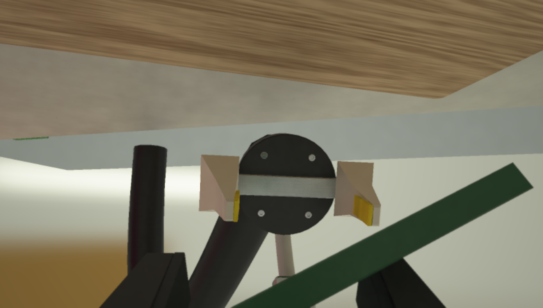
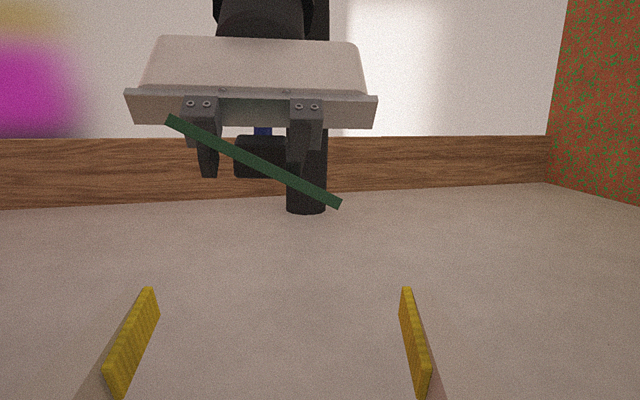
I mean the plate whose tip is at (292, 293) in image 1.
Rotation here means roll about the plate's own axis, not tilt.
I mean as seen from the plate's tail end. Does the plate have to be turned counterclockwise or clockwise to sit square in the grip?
Clockwise
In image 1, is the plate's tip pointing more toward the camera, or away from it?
Away
